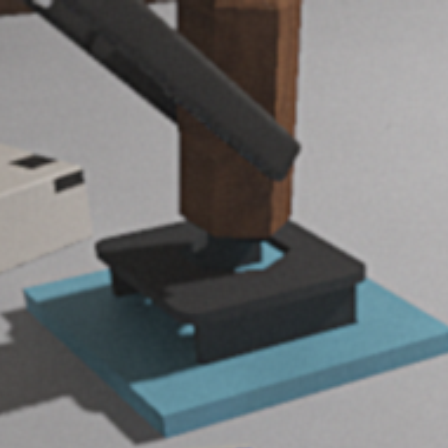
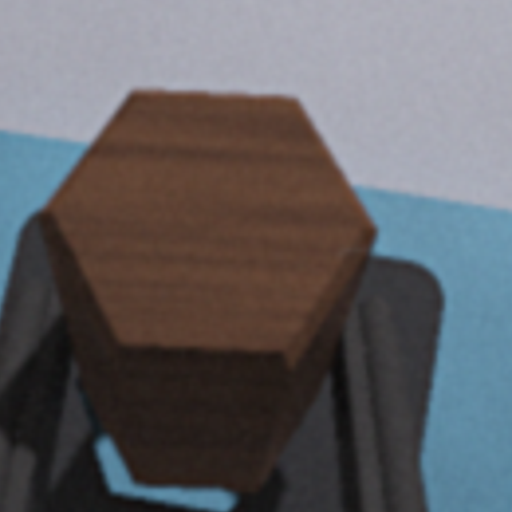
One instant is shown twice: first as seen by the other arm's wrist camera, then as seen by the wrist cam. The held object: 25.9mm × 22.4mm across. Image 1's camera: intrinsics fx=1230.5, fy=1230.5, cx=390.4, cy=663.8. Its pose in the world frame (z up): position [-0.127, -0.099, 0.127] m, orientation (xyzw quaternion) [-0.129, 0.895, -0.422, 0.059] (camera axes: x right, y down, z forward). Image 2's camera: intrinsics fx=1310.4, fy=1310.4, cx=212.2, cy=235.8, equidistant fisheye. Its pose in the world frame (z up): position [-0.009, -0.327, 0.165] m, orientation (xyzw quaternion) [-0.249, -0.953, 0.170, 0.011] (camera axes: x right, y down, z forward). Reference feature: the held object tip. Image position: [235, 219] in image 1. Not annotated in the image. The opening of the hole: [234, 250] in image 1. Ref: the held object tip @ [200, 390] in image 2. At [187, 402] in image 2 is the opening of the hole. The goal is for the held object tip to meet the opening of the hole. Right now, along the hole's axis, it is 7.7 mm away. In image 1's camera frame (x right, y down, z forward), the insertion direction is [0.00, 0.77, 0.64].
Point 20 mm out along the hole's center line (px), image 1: [227, 161]
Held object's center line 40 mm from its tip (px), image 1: [239, 28]
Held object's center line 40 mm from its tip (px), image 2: [206, 255]
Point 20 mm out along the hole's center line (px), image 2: [170, 360]
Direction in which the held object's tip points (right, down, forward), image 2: [-0.02, 0.38, 0.92]
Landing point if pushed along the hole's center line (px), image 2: [205, 405]
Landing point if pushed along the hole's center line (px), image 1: [238, 253]
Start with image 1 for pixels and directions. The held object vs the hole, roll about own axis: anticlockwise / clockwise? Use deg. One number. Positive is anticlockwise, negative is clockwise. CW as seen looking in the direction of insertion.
9
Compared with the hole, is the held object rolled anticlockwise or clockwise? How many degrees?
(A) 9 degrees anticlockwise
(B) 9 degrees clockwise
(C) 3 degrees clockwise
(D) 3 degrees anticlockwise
A
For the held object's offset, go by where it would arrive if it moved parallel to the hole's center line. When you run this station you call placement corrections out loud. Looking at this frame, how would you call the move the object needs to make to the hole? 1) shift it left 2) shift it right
1
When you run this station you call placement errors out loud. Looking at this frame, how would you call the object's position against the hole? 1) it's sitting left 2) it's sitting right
2
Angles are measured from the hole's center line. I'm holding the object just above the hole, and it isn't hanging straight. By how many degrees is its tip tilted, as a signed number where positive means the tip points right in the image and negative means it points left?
-5°
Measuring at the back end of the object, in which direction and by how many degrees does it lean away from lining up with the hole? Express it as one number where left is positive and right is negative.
-5°
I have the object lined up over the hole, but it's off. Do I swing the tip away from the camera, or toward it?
Toward the camera.
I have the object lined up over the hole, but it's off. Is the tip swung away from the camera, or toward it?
Away from the camera.
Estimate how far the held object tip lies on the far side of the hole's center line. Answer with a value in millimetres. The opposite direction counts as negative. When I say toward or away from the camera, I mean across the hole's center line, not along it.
-1.9
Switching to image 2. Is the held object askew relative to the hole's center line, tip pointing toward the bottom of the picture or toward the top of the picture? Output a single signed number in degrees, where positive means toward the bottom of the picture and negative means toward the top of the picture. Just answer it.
3
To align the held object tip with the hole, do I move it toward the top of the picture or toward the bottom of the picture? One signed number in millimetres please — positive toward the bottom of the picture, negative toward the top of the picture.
-0.4
